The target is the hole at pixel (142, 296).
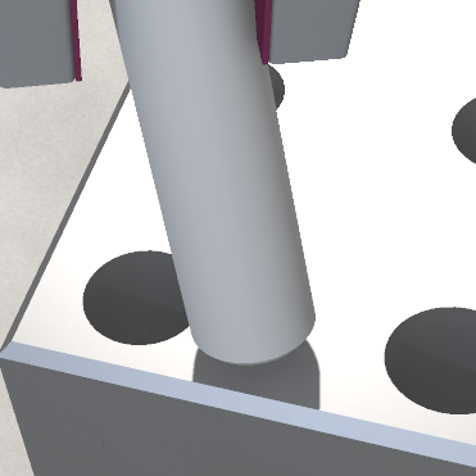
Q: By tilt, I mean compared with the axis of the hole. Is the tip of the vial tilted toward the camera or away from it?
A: toward
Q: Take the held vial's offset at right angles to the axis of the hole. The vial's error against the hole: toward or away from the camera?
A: Toward
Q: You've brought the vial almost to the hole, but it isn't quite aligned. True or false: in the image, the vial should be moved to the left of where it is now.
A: True
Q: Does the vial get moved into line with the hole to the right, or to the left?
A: left
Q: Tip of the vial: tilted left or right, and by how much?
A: Right by 4°
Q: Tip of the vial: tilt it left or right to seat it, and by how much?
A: Left by 4°
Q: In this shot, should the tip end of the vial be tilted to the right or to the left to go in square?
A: It should be tilted to the left.
